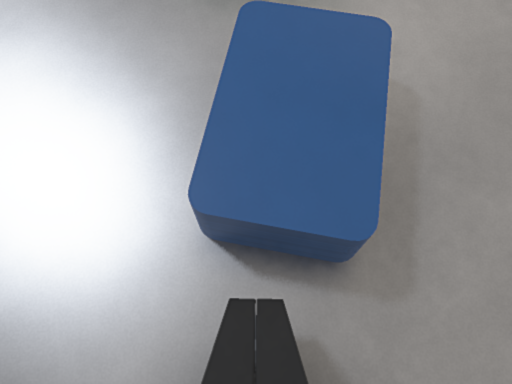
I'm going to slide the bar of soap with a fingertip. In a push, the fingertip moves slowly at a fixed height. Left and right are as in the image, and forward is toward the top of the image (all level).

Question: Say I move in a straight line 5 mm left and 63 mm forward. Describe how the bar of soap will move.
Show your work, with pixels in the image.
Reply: The push goes from [255, 330] to [241, 150].
In the image, it goes mostly up.
The center of mass is at [296, 125].
The push's line passes left of the center of mass.
Pushing up, left of the center of mass, turns it clockwise.
Answer: It slides, and turns clockwise by about 15° (seen from above).
